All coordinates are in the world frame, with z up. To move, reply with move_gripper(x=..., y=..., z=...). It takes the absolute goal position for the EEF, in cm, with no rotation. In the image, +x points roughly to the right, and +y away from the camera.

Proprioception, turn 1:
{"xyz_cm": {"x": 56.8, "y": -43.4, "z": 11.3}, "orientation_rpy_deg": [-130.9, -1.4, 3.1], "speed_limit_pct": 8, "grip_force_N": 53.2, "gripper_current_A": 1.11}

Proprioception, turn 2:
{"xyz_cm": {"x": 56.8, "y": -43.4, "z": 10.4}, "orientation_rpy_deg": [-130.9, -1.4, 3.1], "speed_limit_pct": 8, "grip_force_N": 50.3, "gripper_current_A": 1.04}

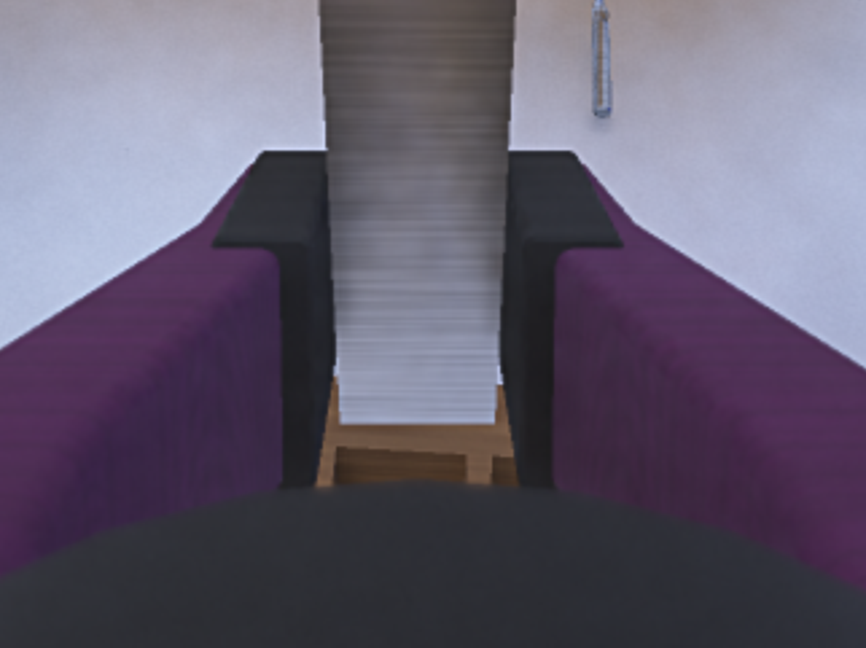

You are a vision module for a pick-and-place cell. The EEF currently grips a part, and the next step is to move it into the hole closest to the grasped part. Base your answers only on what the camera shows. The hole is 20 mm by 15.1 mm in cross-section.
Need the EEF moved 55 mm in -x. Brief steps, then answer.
Now at {"x": 56.8, "y": -43.4, "z": 10.4}
Move by {"x": -5.5, "y": 0.0, "z": 0.0}
x: 56.8 - 5.5 = 51.3
y: -43.4 + 0.0 = -43.4
z: 10.4 + 0.0 = 10.4
=> move_gripper(x=51.3, y=-43.4, z=10.4)
